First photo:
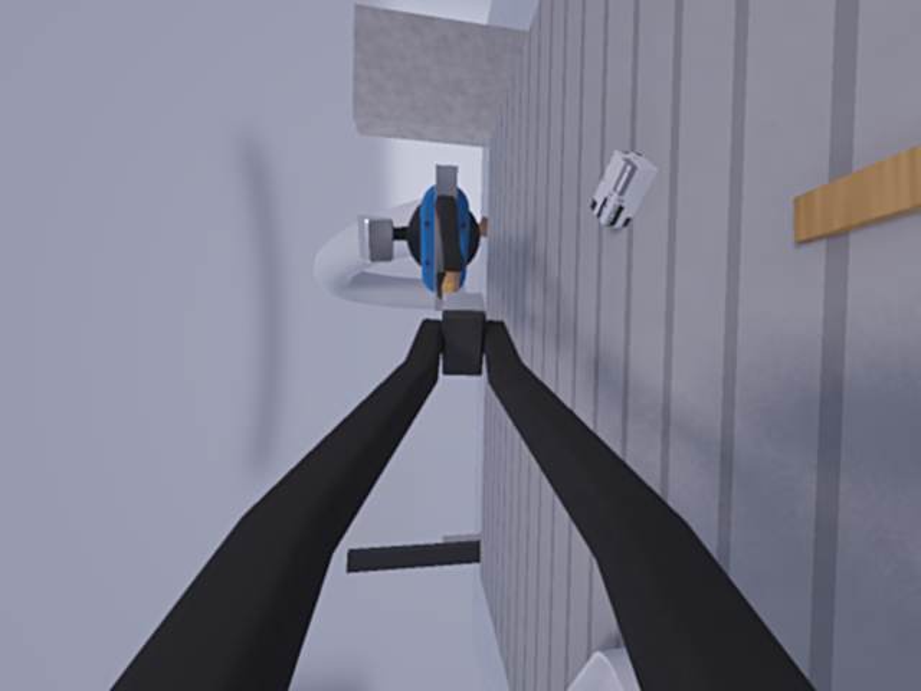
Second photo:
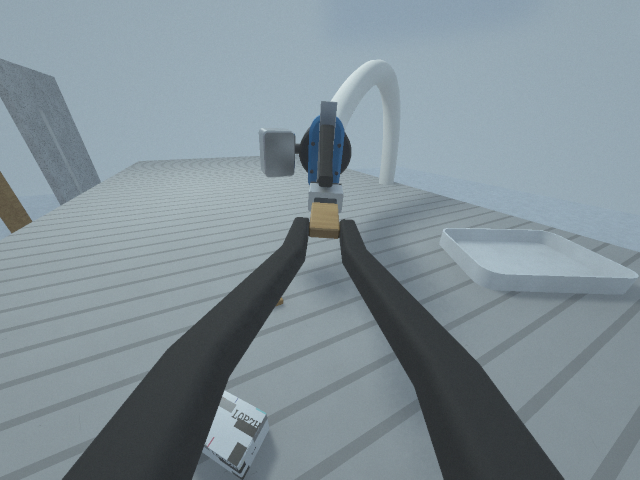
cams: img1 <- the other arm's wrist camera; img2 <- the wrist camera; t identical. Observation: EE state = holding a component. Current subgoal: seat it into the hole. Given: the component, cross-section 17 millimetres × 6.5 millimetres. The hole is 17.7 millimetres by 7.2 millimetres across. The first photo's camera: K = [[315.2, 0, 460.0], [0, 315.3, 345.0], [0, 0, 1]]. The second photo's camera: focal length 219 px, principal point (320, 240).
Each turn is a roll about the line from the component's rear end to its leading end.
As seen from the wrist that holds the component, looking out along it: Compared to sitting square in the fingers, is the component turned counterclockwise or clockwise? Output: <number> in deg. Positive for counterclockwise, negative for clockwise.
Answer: -1

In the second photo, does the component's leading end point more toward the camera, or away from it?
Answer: Away

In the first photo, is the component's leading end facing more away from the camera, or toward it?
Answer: Toward
